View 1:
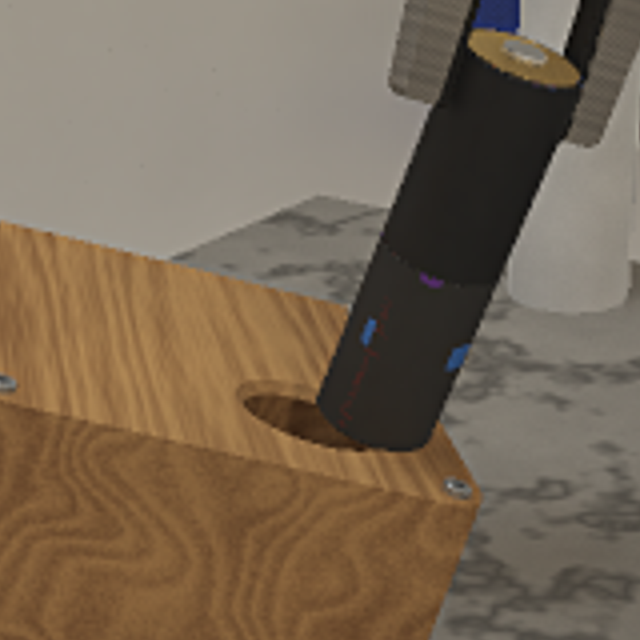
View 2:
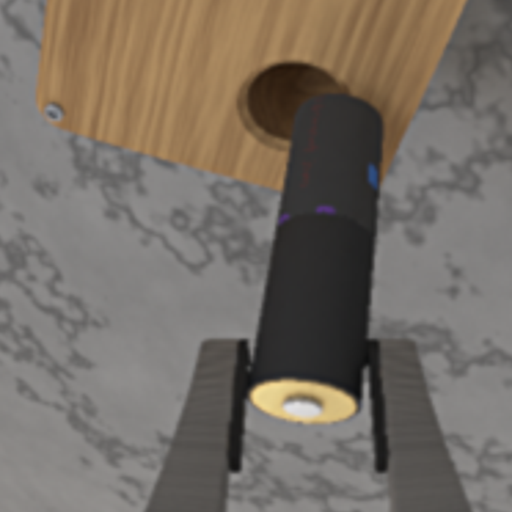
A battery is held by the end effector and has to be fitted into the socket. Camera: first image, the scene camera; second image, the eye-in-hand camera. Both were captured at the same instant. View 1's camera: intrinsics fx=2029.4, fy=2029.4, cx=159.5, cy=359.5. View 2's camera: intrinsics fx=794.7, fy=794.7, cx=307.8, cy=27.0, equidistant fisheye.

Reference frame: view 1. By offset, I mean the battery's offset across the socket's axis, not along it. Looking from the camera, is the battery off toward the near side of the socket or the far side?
Far side

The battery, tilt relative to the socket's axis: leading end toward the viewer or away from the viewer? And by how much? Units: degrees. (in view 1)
10 deg away

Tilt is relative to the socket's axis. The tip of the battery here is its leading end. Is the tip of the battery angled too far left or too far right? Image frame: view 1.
Too far left

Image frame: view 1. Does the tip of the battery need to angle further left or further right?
Further right

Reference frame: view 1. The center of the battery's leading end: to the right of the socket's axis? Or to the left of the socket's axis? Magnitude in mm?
10.3 mm right
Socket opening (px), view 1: (311, 414)
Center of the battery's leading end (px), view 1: (373, 418)
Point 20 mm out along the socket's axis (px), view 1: (347, 309)
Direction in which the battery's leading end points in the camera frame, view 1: [-0.29, 0.83, 0.49]
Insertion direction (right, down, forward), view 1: [-0.28, 0.90, 0.33]
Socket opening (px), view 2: (295, 108)
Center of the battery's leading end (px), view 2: (339, 124)
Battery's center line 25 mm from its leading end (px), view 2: (328, 209)
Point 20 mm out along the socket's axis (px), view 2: (288, 163)
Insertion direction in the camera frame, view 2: [0.06, -0.51, 0.86]
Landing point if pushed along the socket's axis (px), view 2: (339, 119)
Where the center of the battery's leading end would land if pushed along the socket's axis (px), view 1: (369, 427)
